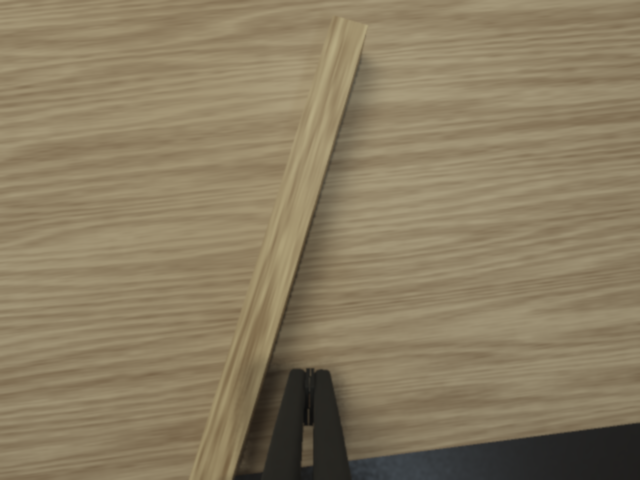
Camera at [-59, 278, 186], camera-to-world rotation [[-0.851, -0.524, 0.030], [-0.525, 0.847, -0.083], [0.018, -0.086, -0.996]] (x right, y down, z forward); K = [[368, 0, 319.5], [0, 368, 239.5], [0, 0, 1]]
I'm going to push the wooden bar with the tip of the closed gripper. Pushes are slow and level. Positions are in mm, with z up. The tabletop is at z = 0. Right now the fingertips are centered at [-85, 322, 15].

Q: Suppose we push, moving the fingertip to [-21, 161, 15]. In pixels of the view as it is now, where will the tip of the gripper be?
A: [372, 28]

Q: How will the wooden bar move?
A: It slides along with almost no turn.
